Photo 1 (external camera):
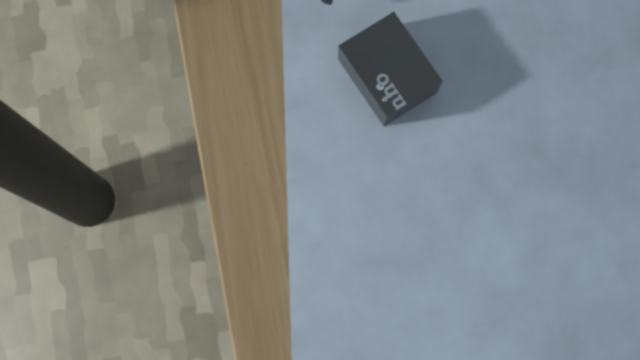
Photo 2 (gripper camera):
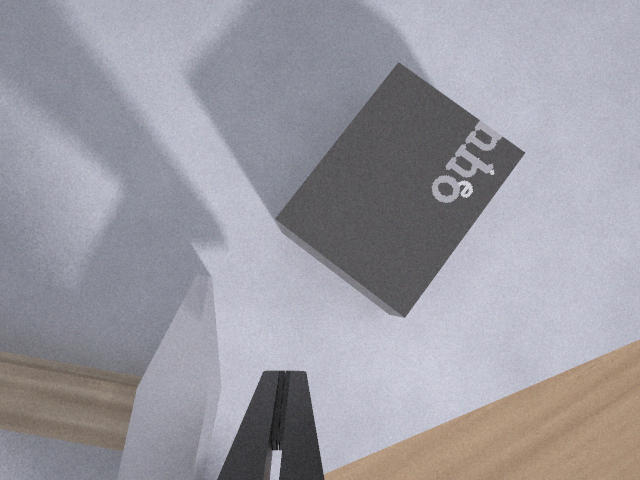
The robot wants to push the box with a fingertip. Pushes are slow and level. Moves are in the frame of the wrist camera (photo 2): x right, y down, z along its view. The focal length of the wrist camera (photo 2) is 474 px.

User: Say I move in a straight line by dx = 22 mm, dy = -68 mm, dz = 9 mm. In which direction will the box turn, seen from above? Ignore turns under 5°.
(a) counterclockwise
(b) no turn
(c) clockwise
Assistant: c

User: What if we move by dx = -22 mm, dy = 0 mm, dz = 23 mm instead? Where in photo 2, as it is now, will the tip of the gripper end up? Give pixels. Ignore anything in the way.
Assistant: (233, 357)

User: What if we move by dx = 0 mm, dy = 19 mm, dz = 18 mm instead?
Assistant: (288, 412)

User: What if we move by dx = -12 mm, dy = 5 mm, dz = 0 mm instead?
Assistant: (248, 389)

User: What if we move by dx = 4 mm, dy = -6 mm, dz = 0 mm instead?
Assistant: (297, 356)

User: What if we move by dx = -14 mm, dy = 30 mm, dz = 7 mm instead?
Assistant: (245, 453)
